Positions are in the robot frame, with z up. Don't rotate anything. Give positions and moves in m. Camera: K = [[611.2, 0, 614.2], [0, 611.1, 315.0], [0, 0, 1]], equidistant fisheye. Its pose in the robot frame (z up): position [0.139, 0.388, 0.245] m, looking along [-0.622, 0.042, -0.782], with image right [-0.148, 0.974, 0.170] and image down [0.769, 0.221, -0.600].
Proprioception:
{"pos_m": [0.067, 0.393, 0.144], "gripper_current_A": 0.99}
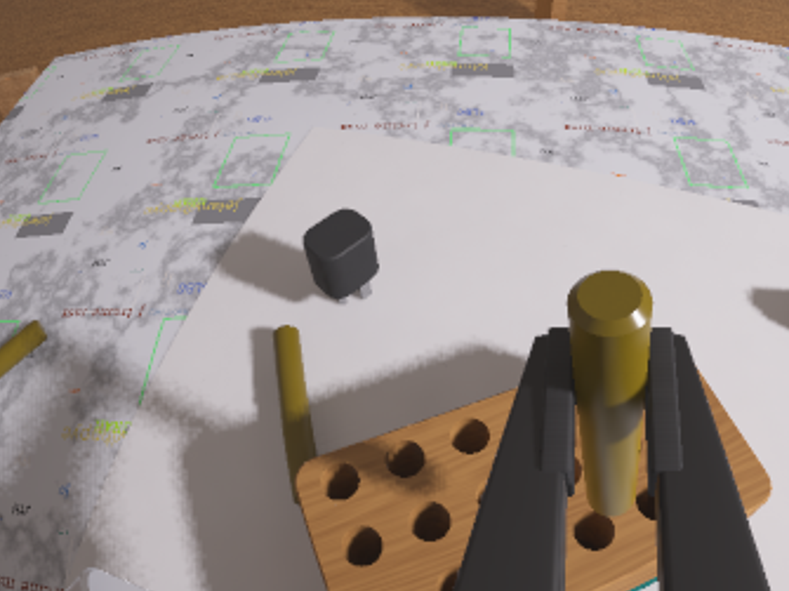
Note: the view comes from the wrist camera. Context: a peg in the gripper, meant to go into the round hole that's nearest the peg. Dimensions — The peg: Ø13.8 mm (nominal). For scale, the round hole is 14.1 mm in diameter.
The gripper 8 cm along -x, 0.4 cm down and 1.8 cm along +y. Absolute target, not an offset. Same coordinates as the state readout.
[-0.013, 0.411, 0.140]

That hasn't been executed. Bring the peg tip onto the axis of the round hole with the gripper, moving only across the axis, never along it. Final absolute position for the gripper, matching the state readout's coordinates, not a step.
[0.067, 0.393, 0.144]
